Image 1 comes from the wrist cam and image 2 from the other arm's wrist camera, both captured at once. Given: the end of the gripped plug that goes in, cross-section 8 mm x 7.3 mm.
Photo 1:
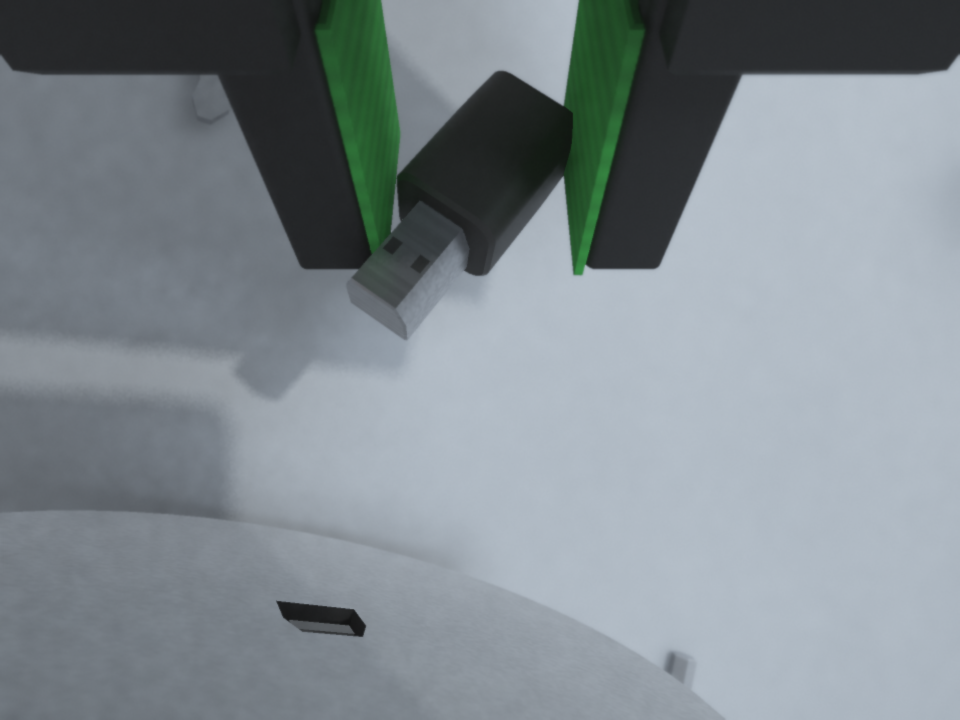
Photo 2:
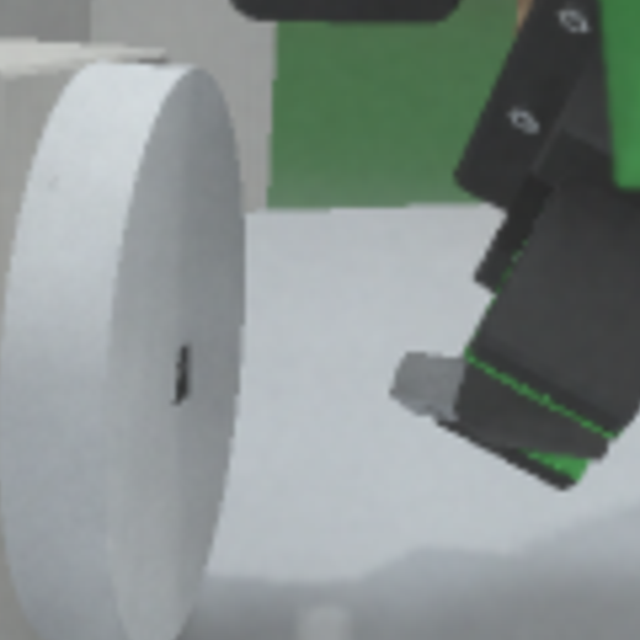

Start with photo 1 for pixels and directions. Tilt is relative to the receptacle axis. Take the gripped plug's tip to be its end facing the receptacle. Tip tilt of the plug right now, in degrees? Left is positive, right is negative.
+22°
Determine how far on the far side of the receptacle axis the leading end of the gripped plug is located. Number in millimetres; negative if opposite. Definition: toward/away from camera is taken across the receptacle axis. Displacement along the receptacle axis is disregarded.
-2
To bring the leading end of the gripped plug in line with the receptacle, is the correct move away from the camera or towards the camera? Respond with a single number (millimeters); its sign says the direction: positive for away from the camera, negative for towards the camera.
2
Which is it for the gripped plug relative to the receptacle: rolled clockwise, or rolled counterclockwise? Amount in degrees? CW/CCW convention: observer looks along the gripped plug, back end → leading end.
Clockwise, 27°
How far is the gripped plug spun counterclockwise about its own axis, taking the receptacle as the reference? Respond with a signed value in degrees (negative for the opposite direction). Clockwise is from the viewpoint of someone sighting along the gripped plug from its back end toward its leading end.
-27
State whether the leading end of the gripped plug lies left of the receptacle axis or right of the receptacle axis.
Left
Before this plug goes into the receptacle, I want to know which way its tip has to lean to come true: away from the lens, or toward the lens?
Away from the lens
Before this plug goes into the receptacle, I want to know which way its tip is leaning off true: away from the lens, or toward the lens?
Toward the lens
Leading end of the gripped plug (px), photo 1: [374, 309]
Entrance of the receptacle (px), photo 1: [324, 618]
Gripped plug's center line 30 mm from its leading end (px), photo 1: [528, 128]
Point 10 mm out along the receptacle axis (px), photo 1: [351, 521]
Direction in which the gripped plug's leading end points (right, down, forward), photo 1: [-0.57, 0.76, -0.31]
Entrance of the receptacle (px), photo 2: [182, 373]
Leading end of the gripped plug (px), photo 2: [407, 380]
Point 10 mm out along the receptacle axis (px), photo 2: [250, 379]
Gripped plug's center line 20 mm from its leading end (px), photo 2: [530, 400]
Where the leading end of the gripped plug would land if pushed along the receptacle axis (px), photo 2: [189, 362]
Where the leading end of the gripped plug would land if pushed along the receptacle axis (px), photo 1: [284, 618]
